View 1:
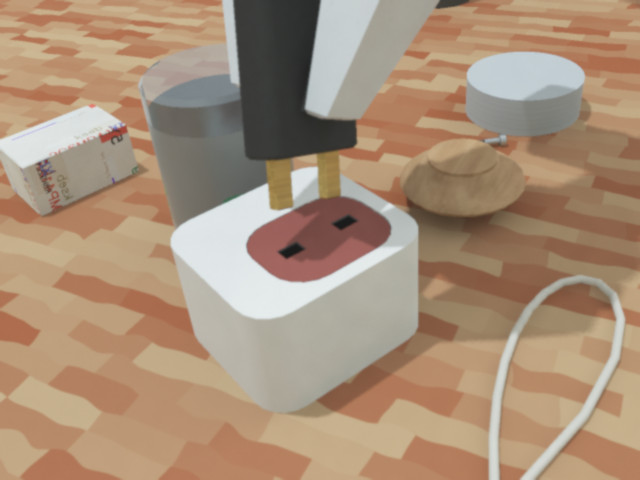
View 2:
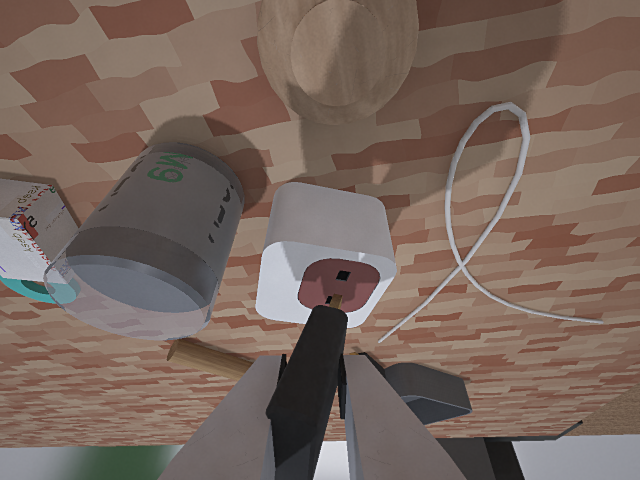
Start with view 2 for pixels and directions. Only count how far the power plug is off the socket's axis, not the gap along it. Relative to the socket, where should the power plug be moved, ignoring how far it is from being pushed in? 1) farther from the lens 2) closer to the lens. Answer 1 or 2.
2
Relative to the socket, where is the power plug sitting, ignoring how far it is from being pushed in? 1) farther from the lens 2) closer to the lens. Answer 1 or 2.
1
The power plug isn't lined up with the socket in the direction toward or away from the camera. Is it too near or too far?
Too far
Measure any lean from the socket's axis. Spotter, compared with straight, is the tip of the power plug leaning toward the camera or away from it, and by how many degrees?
Away from the camera, 21°
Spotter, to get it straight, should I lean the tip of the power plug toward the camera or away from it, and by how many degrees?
Toward the camera, 21°
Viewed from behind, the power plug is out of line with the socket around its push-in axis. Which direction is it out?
Counterclockwise
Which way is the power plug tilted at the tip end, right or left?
Right
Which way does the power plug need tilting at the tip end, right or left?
Left
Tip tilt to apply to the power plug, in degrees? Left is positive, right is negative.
+13°
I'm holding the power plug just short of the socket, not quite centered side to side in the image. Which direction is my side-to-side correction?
Rightward.
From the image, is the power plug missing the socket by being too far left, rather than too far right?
Yes
